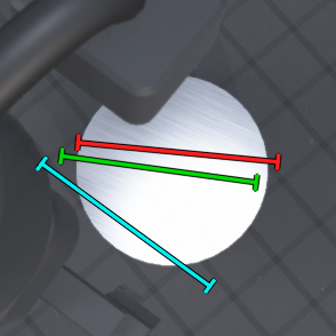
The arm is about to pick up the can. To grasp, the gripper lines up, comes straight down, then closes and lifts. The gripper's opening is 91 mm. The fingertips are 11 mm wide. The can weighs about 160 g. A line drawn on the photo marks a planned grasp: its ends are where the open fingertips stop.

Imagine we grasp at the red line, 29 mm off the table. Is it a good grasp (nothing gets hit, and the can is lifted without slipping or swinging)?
Yes
